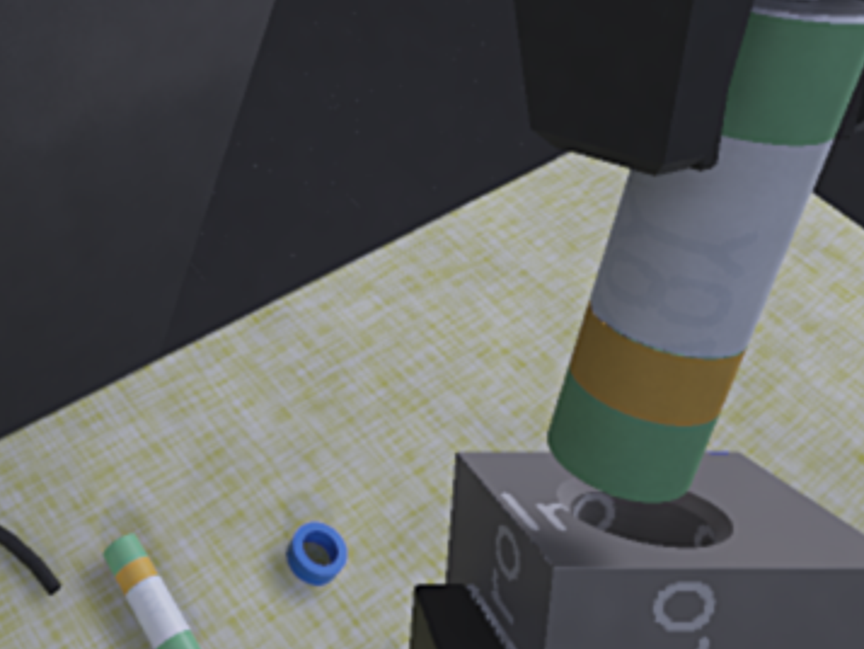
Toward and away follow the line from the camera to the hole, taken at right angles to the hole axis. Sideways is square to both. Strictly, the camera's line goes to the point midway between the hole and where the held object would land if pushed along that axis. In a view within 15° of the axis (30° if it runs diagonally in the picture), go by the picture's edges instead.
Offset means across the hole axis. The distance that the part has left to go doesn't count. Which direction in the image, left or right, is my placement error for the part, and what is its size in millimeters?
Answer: Left, 3.0 mm
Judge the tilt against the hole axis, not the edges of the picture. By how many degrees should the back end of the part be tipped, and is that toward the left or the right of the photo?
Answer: 10°, toward the left.
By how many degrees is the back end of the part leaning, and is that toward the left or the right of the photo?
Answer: 10°, toward the right.
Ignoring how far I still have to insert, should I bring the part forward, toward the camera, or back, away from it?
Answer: I should bring it back.
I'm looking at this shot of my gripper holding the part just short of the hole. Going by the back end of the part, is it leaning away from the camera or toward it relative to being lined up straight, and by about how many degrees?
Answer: Toward the camera, 12°
